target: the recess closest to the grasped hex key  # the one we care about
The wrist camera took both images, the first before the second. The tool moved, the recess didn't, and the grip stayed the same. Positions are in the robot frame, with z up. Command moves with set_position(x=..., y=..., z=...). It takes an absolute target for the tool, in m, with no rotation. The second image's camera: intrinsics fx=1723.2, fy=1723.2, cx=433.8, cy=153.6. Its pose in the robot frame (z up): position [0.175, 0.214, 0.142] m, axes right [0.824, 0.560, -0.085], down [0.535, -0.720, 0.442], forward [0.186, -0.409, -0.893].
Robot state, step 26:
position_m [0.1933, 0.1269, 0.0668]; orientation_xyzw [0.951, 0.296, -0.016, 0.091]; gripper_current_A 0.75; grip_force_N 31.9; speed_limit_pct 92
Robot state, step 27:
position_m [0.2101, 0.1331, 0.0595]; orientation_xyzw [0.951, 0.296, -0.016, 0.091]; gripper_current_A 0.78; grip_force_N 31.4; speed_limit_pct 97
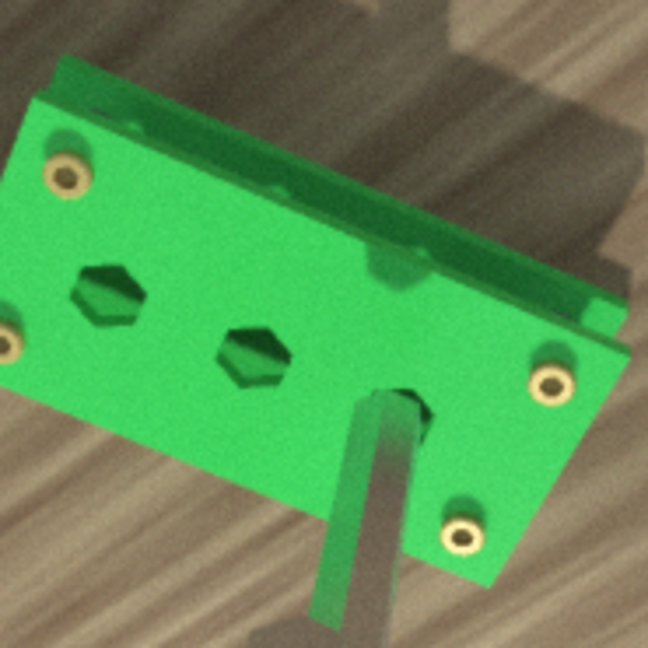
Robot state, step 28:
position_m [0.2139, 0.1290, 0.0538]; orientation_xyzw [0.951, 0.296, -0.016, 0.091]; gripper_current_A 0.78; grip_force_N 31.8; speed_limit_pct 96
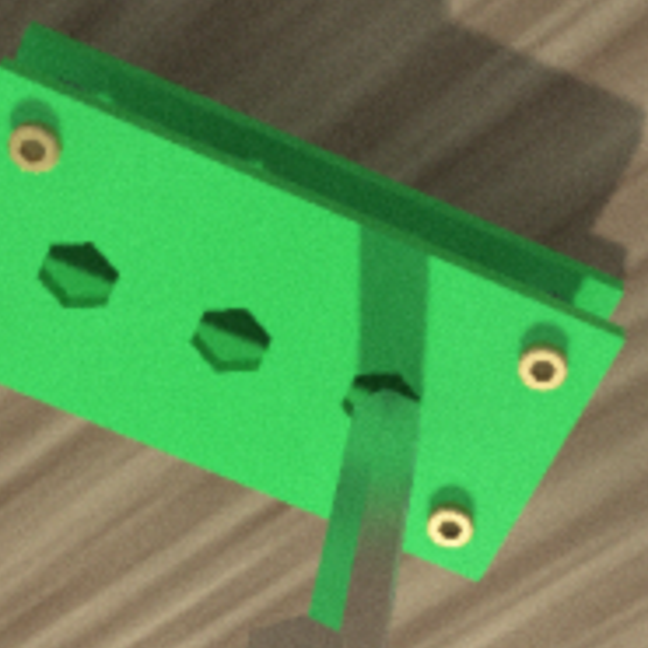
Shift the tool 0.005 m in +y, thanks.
set_position(x=0.2139, y=0.1340, z=0.0538)

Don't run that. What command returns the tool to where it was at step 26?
set_position(x=0.1933, y=0.1269, z=0.0668)
